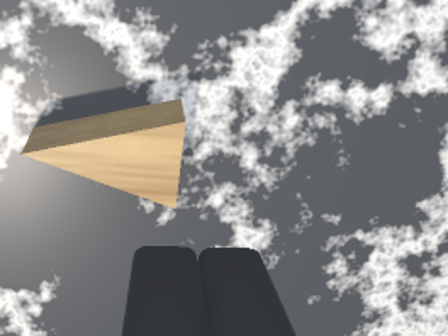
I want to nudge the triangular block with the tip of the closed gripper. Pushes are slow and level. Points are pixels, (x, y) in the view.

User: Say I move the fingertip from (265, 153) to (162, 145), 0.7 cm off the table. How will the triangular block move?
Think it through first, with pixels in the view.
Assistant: In the view, it goes mostly left.
The center of mass is at (128, 148). Projected to the push's height, it's at (128, 142).
The push's line passes through the center of mass.
Pushing left, through the center of mass, slides it with almost no turn.
Answer: It slides along with almost no turn.
